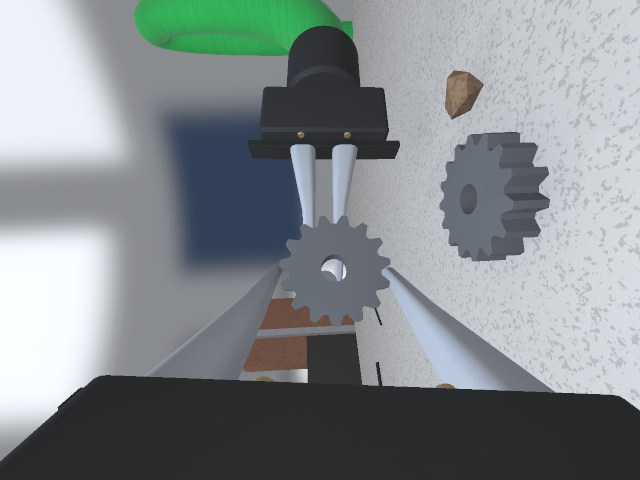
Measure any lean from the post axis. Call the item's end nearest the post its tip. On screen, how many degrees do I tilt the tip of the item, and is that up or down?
4°, down
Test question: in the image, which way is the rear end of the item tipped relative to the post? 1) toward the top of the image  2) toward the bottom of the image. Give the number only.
2
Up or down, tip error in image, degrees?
Up 4°
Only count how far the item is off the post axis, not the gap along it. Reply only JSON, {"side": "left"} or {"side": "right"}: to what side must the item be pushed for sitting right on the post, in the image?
{"side": "left"}
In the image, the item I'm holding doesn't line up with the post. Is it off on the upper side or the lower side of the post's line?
upper
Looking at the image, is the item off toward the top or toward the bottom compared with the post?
It's off toward the top of the image.
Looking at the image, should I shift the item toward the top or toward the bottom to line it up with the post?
Shift it toward the bottom of the image.
